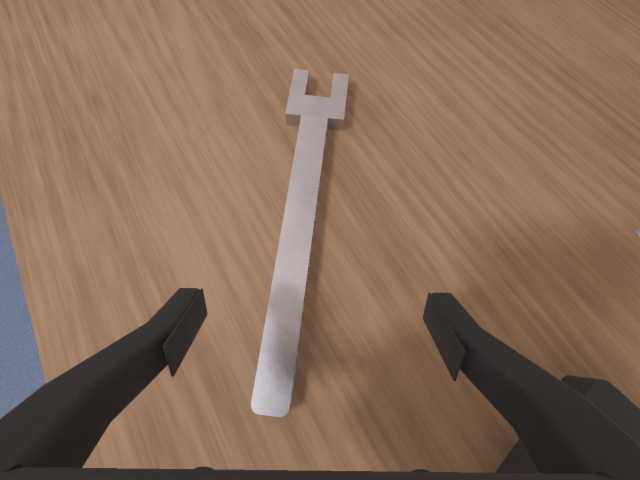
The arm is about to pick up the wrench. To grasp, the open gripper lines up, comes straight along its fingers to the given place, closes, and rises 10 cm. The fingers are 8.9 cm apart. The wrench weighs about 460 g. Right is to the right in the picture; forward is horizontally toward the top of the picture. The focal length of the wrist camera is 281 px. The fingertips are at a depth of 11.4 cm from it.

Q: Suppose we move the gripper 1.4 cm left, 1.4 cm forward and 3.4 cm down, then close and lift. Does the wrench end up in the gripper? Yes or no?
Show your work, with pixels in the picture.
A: Open fingertips: [206, 283] and [372, 286]
Their height above the table: 2.1 cm
Way in: clear.
Between the pads: nothing. They close 0.7 cm short of it.
Answer: No

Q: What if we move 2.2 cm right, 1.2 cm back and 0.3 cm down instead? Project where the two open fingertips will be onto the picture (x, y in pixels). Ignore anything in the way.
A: [260, 334] and [482, 338]

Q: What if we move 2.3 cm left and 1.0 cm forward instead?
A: [152, 277] and [366, 281]

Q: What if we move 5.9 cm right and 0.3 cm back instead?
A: [352, 309] and [571, 313]

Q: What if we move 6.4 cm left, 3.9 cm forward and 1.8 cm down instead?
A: [102, 228] and [277, 232]

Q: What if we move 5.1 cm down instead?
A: [238, 313] and [392, 316]

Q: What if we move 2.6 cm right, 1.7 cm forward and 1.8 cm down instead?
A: [277, 270] and [459, 274]

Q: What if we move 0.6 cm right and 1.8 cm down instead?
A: [232, 306] and [422, 310]

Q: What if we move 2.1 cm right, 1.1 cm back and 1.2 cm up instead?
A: [247, 329] and [498, 333]
